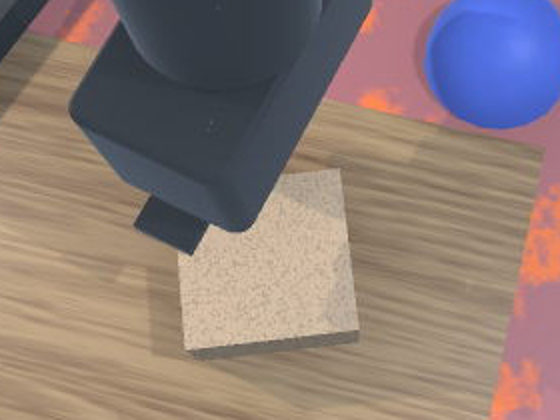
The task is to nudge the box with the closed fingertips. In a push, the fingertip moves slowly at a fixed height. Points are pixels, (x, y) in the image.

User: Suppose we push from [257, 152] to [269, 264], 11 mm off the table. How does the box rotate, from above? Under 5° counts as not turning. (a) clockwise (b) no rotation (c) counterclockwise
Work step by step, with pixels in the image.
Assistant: In the image, it goes mostly down.
The center of mass is at [268, 267].
The push's line passes through the center of mass.
Pushing down, through the center of mass, slides it with almost no turn.
Answer: b
